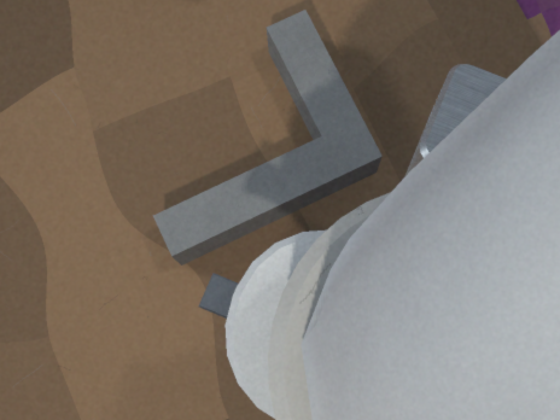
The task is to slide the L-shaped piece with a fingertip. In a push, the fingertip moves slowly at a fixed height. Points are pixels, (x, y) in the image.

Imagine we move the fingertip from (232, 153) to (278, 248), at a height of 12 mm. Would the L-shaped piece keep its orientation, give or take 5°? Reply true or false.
false
